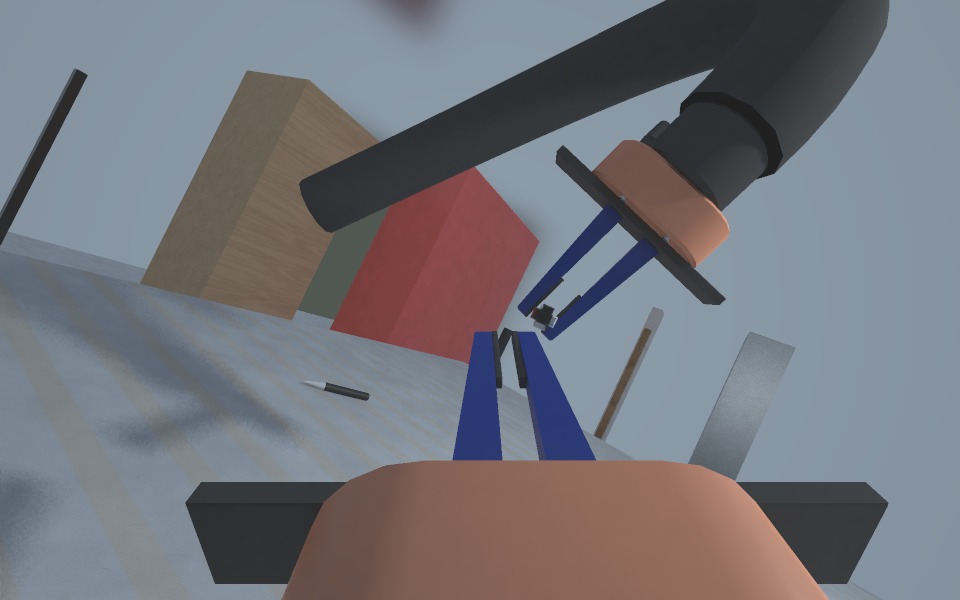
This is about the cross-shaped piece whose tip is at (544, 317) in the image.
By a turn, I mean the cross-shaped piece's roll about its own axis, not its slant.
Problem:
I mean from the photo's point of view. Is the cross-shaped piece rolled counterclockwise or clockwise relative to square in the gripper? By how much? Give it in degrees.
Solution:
20 degrees counterclockwise

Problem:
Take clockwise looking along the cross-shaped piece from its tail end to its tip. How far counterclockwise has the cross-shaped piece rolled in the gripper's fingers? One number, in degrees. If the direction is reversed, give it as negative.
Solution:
-20

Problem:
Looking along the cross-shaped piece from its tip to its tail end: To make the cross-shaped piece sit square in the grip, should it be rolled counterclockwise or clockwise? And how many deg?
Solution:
20 degrees clockwise
